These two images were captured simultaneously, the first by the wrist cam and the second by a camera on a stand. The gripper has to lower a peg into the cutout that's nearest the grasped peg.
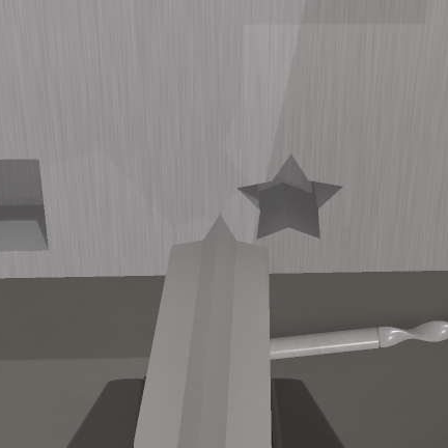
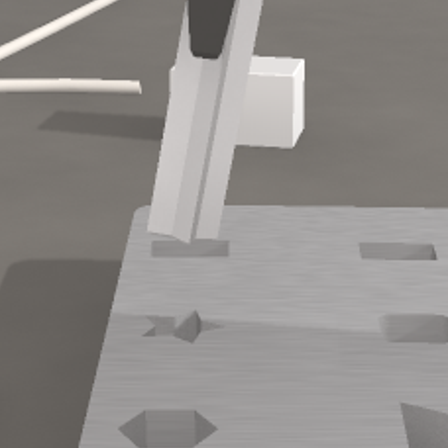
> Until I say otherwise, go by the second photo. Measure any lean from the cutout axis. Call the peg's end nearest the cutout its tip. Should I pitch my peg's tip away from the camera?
Yes.
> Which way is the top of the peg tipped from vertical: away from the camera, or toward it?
away
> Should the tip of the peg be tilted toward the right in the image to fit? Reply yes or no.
yes
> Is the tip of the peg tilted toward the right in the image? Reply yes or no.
no
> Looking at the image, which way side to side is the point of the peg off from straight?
Left
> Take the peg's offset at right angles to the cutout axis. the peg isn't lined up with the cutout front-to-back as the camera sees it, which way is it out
back, away from the camera
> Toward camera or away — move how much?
12 mm toward the camera.
